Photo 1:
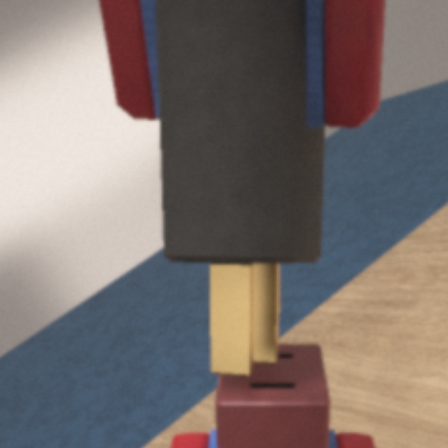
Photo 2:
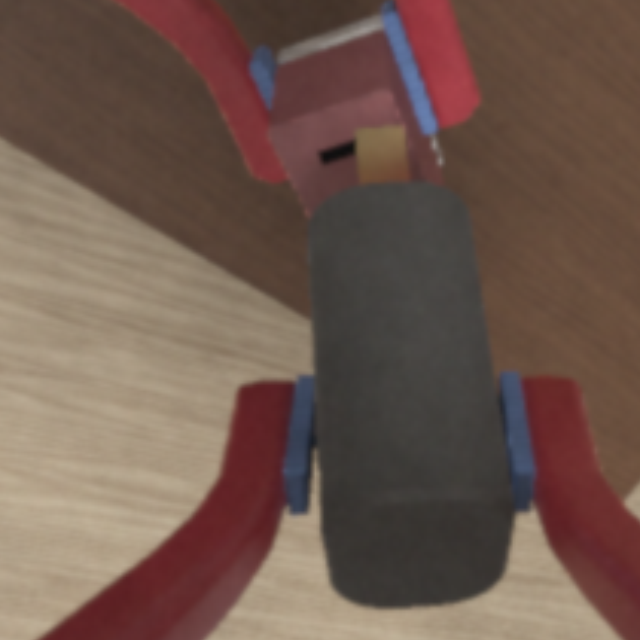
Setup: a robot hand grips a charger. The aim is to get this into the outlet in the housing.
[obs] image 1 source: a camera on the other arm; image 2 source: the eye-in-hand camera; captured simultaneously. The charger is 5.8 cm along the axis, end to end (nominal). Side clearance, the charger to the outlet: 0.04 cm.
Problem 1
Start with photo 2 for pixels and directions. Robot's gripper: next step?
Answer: Tilt the charger's tail end 4° to the left and 12° toward the viewer, pivoting on its tip. Roll it 18° anticlockwise, as seen from its tail end. Shift the charger 3 mm to the left and 5 mm away from the viewer. Then push it straight in.
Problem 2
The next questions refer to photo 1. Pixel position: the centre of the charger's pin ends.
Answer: (246, 368)
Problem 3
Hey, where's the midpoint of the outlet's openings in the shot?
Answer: (272, 369)
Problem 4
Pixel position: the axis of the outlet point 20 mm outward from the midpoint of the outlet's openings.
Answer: (272, 249)
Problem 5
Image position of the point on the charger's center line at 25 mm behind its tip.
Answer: (246, 205)
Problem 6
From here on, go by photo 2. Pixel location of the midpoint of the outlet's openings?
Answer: (361, 188)
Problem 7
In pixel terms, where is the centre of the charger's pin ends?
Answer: (380, 165)
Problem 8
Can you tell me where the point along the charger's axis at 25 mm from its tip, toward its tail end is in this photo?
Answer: (395, 311)
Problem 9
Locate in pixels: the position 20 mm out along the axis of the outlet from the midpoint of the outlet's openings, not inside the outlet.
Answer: (359, 277)
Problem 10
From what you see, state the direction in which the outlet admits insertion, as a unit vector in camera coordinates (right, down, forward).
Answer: [-0.01, -0.72, 0.69]
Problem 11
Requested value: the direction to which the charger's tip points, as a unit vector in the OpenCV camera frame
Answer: [-0.08, -0.85, 0.52]
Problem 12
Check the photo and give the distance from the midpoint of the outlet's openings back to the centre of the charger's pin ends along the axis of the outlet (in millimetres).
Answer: 2
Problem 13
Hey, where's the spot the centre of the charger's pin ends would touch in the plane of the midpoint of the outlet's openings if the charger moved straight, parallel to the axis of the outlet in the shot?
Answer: (380, 158)
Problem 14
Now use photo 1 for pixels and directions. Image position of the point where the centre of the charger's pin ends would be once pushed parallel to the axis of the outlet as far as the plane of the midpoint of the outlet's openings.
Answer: (246, 378)
